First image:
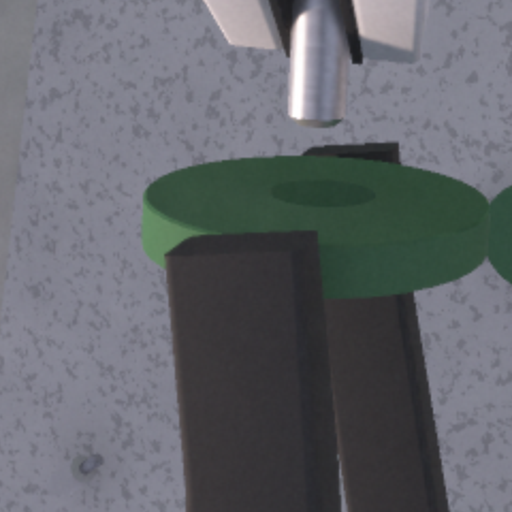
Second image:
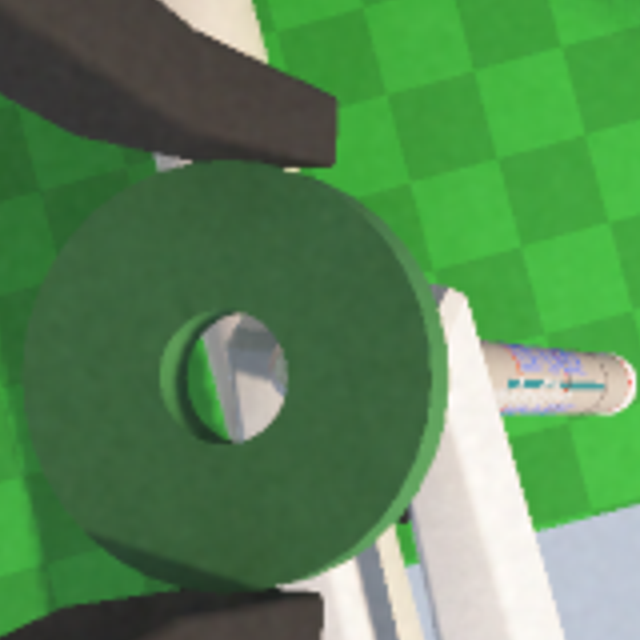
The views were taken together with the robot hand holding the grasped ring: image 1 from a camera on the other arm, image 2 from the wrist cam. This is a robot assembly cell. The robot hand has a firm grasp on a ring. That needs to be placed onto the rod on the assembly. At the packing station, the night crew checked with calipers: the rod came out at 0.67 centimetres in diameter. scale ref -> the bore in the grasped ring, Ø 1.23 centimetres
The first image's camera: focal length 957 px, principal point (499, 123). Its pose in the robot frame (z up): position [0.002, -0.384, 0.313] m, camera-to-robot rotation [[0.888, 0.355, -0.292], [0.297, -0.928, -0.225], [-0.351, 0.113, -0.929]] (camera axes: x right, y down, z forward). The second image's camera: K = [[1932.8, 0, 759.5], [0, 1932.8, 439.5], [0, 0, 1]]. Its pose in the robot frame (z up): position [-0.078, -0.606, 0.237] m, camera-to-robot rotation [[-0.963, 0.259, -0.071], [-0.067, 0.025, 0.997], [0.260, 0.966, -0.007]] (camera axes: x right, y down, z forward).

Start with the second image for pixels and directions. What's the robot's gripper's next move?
It's lined up and straight, so guide it straight on.
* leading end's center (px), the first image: (322, 192)
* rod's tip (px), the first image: (316, 124)
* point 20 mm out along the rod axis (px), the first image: (308, 287)
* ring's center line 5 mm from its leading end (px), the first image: (320, 234)
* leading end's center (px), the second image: (248, 378)
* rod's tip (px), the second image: (296, 368)
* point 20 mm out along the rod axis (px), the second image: (206, 364)
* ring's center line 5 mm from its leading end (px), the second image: (225, 377)
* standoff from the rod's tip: 0.0078 m
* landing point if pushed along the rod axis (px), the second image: (282, 379)
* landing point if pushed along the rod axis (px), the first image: (326, 126)
